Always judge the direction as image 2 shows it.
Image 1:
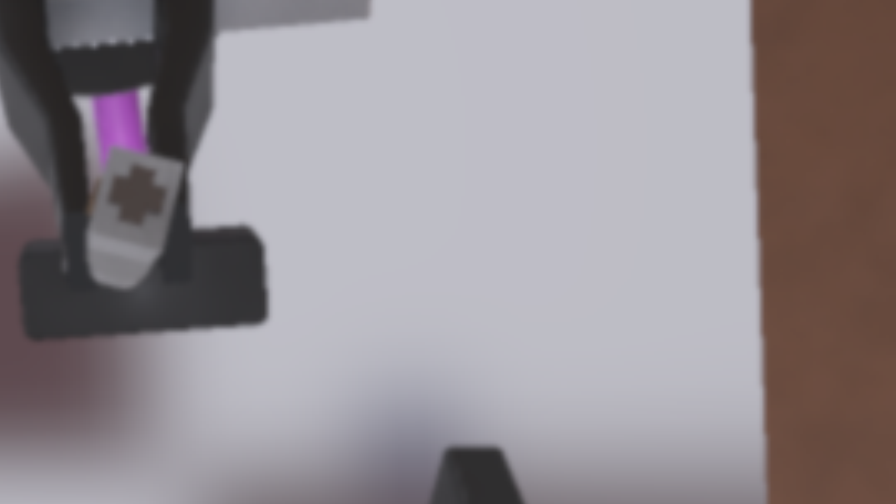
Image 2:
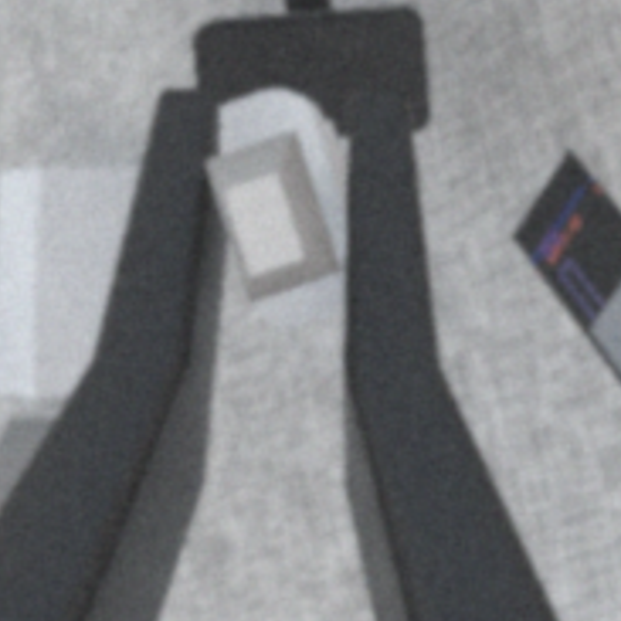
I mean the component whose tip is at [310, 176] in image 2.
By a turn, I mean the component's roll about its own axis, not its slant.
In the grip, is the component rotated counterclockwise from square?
Yes
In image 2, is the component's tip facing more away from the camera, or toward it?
Away
